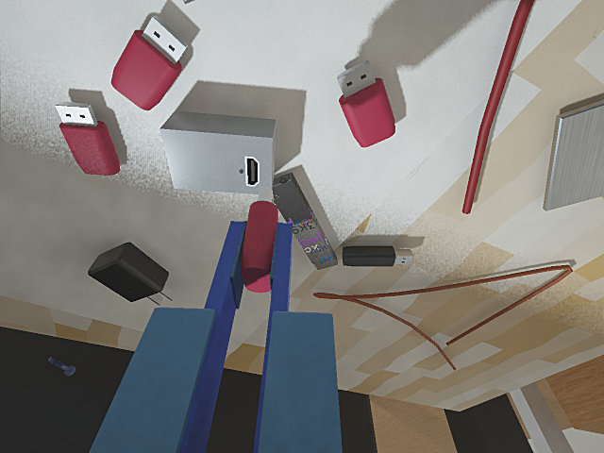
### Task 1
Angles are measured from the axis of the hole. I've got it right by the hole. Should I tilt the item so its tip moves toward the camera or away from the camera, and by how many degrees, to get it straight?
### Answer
Tip away from the camera, 11°
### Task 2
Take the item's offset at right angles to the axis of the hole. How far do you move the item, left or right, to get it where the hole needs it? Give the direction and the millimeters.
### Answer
8.2 mm left
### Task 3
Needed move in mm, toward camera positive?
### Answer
-8.7 mm
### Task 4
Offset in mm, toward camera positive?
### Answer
8.7 mm
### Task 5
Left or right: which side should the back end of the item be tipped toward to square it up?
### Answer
Left
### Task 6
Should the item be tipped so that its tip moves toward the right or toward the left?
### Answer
Its tip should move toward the right.
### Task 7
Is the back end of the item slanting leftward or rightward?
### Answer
It slants rightward.
